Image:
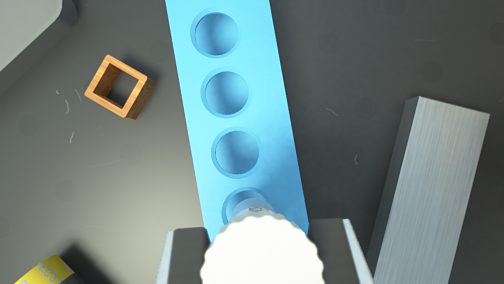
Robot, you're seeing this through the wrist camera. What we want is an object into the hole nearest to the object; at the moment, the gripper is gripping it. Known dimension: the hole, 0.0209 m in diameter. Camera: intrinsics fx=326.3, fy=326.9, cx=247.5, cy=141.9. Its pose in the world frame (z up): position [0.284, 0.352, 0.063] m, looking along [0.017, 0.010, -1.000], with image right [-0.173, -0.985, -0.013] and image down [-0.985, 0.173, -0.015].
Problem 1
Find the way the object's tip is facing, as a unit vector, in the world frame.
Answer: [-0.06, 0.03, -1.00]

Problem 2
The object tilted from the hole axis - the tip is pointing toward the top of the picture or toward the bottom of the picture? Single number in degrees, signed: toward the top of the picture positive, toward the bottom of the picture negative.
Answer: -4

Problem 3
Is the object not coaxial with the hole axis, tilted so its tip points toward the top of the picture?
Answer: no

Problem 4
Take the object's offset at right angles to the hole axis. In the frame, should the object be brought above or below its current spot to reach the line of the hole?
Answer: Above

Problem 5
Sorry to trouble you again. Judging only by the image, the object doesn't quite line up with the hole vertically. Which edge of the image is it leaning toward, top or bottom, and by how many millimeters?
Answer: Bottom, 1.0 mm

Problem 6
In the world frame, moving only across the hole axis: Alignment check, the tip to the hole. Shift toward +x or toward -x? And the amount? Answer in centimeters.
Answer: +x, 0.15 cm

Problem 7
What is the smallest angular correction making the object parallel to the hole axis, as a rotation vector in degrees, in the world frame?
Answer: [-2, -4, 0]

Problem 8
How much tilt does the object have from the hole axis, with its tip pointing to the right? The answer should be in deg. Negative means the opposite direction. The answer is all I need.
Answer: -1

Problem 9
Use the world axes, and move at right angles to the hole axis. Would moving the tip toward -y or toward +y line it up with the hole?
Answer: +y

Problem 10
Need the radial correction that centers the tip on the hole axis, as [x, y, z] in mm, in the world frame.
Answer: [1.5, 2.6, 0.0]

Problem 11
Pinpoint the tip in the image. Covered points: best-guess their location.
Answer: (253, 221)

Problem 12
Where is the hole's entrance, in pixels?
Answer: (247, 213)

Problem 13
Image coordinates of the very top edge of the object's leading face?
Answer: (253, 200)

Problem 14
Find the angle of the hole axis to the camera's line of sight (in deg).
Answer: 11 deg

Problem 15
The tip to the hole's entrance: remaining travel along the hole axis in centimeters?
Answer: Unclear from nearly end-on: roughly 0.20 to 1.90 cm. A side view would help.

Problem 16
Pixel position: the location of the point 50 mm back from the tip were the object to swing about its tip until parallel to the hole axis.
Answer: (254, 261)

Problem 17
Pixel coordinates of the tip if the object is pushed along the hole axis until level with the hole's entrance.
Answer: (253, 215)

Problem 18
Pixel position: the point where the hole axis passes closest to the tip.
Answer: (247, 218)
